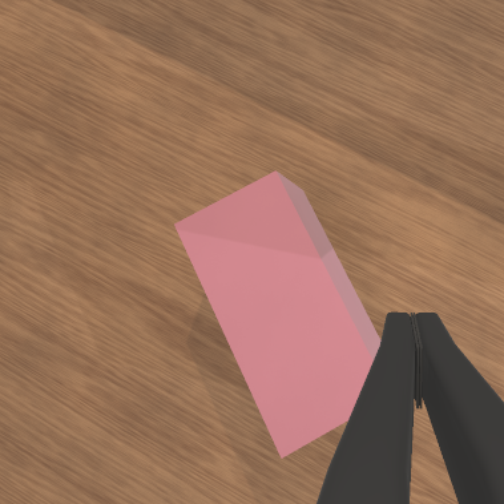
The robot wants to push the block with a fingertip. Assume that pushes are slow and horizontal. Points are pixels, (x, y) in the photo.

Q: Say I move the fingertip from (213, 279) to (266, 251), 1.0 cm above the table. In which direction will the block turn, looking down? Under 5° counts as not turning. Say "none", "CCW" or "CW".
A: CW
